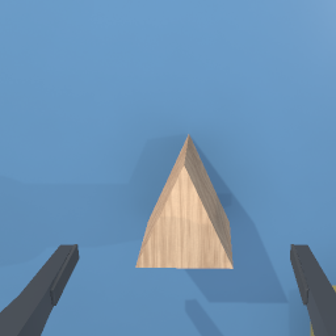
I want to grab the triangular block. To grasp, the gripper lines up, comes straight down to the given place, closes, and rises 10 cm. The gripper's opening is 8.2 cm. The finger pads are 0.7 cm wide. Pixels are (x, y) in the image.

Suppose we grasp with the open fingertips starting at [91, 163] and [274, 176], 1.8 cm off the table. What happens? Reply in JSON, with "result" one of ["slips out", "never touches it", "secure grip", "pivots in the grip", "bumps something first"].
{"result": "secure grip"}
